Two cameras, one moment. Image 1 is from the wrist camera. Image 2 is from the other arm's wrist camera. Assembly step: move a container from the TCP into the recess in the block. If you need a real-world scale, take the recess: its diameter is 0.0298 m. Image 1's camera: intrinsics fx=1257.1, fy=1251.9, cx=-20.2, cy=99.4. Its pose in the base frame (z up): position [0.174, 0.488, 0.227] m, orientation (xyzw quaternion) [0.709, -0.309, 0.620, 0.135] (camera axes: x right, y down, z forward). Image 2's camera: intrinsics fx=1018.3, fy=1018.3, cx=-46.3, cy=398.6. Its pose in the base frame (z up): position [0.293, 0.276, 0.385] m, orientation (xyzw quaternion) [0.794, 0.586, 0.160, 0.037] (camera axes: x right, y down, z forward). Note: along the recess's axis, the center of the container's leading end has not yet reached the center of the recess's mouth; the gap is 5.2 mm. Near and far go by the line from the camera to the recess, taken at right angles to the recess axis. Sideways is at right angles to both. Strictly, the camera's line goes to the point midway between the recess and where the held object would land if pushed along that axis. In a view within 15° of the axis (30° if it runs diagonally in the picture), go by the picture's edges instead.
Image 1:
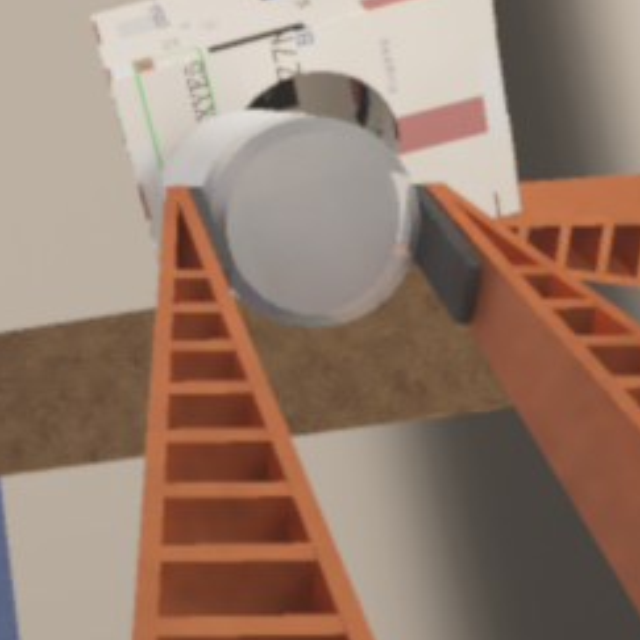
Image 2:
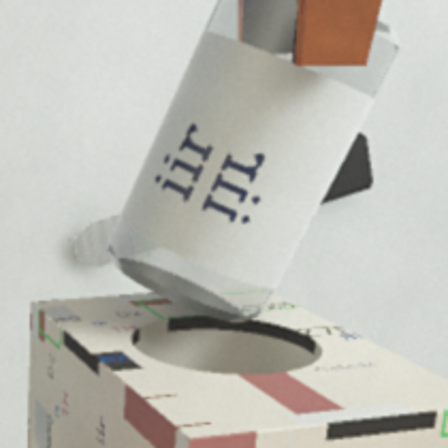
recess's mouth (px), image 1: [313, 150]
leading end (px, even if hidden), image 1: [239, 191]
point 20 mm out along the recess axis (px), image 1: [345, 202]
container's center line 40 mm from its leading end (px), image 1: [300, 216]
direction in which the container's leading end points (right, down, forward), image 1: [-0.01, -0.01, 1.00]
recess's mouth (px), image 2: [224, 342]
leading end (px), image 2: [178, 288]
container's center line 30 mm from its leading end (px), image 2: [260, 120]
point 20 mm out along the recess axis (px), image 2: [236, 218]
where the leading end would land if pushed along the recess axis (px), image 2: [176, 317]
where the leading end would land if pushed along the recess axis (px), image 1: [233, 178]

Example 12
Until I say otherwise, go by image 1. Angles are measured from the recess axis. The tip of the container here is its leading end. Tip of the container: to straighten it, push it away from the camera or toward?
Toward

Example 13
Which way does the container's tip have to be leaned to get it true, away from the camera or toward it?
Toward

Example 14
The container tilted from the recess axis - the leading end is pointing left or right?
left

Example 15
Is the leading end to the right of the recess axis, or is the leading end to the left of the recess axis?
left

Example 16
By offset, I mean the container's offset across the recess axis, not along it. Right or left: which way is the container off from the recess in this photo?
It's off to the left.
